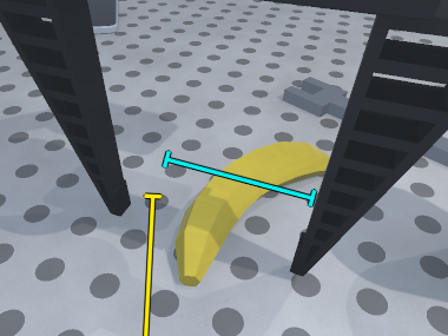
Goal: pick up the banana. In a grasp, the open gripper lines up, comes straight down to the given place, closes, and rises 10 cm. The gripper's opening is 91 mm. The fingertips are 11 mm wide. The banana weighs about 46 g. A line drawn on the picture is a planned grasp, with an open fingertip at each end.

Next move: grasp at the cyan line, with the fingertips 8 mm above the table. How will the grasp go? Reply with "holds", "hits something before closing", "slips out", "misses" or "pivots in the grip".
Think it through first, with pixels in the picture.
Open fingertips: (166, 159) and (312, 198)
Way in: clear.
The fingers overlap it by 16 mm from their tips.
Width at the pads: 31 mm
Once gripped, the pads press on it about 5° from head-on.
Weight: about 46 g
Center of mass: (248, 189), 10 mm horizontally from the middle of where it's gripped
The pads can hold that.
Answer: holds
